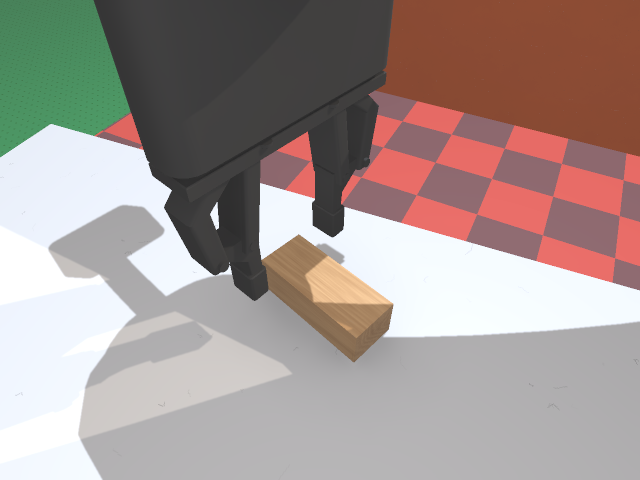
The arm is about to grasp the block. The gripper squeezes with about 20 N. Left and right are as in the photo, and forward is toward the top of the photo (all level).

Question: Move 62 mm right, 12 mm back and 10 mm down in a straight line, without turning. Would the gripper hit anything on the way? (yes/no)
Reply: yes
